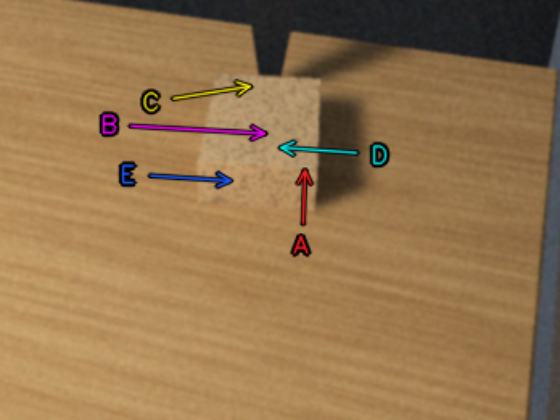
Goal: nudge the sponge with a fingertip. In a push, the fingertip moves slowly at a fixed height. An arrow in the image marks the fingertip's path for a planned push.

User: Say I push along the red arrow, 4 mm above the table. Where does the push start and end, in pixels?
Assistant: From (303, 223) to (305, 170)

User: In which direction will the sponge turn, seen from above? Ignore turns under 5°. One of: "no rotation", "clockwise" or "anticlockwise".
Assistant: anticlockwise
